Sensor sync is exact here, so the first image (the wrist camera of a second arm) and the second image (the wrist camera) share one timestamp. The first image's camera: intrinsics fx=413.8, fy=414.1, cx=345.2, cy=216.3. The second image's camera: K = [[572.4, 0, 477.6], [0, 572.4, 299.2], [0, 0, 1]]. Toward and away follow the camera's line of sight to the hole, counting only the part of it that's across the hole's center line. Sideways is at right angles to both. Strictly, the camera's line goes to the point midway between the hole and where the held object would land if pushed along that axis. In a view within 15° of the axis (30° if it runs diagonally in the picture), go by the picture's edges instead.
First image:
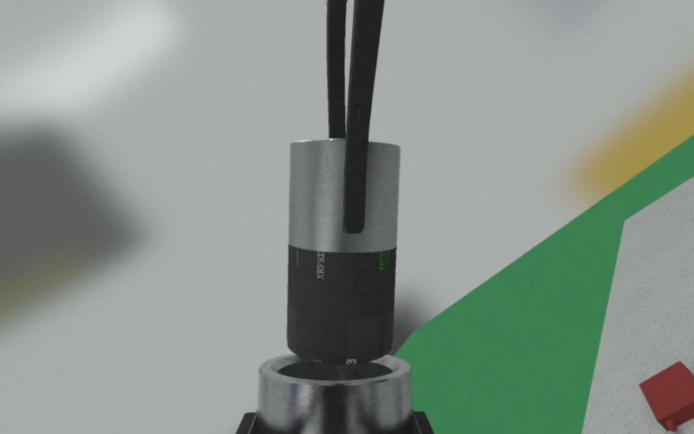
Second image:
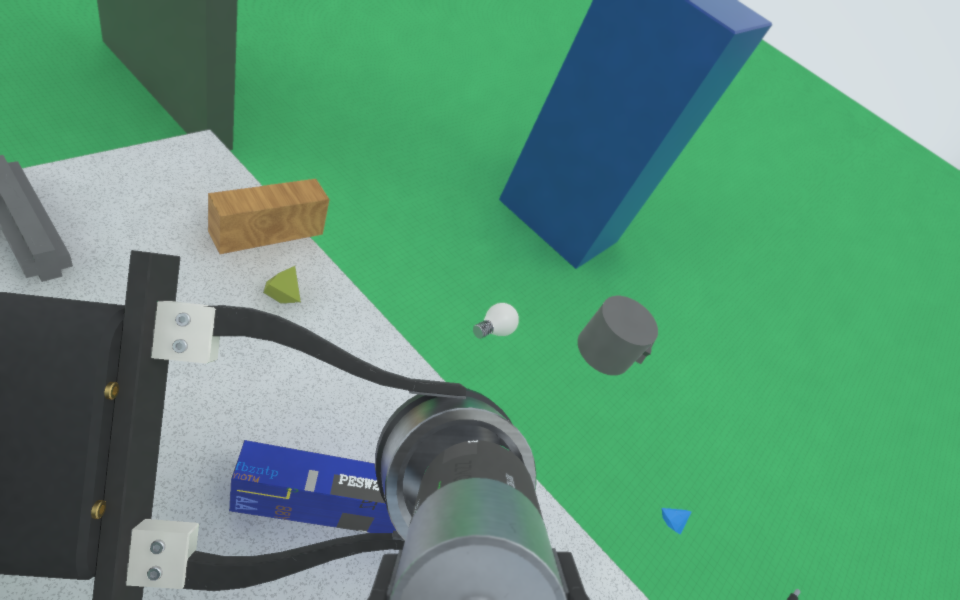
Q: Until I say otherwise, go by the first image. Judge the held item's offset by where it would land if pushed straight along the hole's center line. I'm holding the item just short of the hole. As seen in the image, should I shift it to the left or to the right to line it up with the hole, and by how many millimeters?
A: To the left, 1.3 mm
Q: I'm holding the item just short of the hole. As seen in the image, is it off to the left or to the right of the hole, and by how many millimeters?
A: To the right, 1.3 mm
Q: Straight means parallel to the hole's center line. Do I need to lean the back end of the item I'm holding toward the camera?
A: No.
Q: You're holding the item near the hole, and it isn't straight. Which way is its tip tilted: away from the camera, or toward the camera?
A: away
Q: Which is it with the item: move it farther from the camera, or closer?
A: Move it closer to the camera, 2.9 mm.
